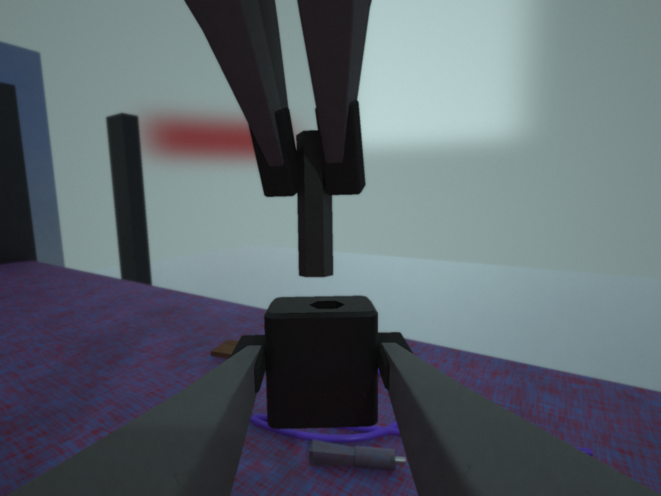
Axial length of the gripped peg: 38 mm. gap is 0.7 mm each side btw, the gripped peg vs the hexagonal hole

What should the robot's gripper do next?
Tilt the gripped peg's back end 3° nearer to the camera, pivoting on its leading end. Turn it 2° anticlockwise, as seen from its back end. Shift the gripped peg 3.1 mm to the right and 9.3 mm further from the camera. Then slide it straight in.
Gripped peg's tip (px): x=316, y=275
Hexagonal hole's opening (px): x=327, y=304
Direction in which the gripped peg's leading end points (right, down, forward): [0.02, 1.00, 0.03]
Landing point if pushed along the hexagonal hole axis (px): x=316, y=313
